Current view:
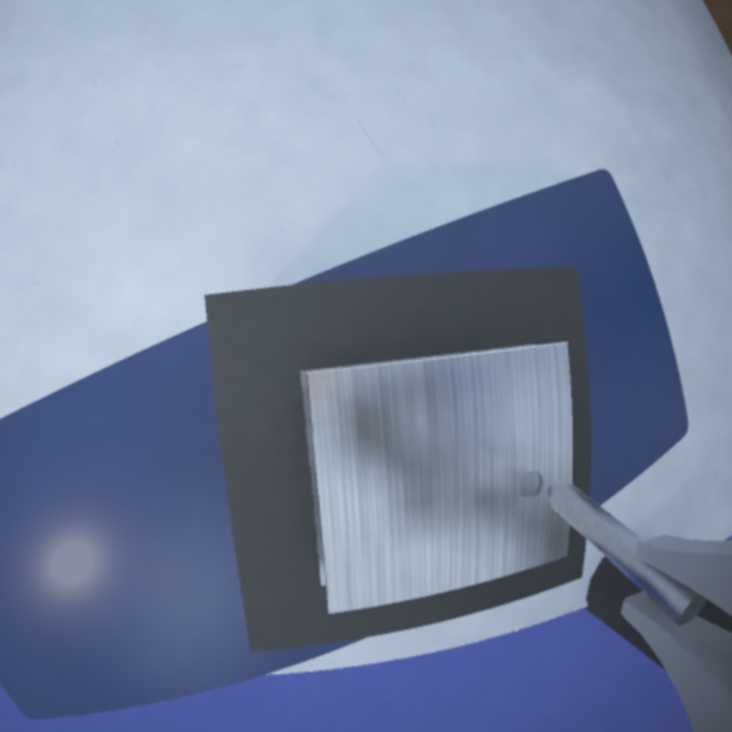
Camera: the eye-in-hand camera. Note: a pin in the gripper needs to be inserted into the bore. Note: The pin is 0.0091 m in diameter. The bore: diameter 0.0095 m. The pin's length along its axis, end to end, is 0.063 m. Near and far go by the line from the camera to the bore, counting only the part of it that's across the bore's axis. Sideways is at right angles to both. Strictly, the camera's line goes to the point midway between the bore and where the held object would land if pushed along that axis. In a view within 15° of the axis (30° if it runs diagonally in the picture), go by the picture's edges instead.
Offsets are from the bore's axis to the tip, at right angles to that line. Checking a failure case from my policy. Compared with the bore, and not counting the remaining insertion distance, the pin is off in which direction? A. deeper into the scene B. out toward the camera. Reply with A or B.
A
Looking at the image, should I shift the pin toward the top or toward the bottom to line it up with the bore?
Shift it toward the bottom of the image.
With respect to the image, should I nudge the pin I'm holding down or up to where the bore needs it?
down
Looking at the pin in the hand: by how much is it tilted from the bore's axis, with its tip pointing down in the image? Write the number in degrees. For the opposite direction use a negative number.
-10
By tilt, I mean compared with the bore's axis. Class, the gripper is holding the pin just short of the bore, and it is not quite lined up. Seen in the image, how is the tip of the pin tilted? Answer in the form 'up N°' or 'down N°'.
up 10°
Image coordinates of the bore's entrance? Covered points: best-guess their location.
(531, 485)
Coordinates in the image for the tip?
(553, 489)
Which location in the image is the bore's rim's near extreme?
(521, 480)
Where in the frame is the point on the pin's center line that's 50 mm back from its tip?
(658, 577)
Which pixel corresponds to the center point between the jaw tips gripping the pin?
(641, 573)
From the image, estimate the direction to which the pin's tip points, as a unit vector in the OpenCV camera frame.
[0.00, -0.20, 0.98]
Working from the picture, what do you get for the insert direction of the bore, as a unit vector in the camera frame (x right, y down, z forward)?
[0.00, -0.01, 1.00]
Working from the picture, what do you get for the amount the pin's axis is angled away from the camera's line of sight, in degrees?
45 degrees
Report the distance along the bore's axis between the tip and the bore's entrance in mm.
7 mm
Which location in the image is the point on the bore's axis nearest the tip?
(543, 490)
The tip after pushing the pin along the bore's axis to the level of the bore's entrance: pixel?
(541, 484)
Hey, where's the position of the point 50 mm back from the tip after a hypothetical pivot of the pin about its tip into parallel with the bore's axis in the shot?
(670, 540)
